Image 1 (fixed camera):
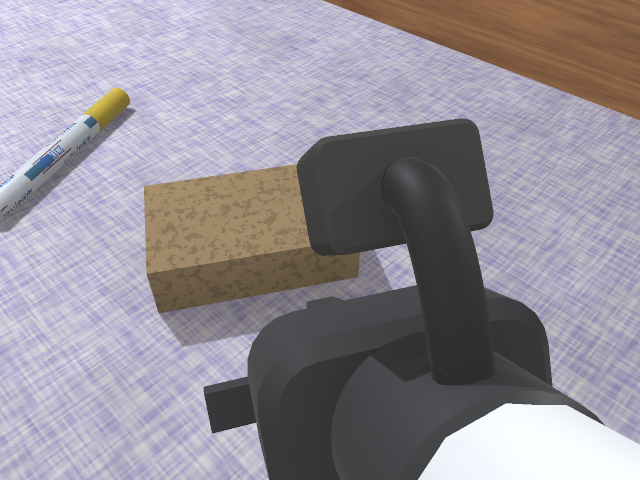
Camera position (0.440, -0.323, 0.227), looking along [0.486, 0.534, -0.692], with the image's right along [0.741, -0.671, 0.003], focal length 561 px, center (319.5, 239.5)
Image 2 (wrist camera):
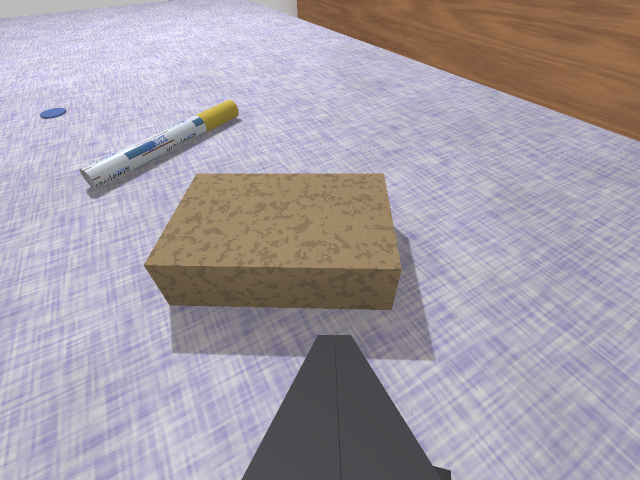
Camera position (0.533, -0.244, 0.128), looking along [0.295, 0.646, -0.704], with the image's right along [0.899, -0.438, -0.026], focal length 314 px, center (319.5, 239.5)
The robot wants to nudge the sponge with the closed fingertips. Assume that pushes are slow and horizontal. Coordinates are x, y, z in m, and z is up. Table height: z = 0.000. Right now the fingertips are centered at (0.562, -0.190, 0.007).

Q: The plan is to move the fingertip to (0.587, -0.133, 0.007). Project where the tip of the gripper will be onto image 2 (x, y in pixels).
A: (326, 238)

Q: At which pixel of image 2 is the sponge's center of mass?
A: (284, 234)

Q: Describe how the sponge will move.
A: It slides, and turns counterclockwise by about 25° (seen from above).
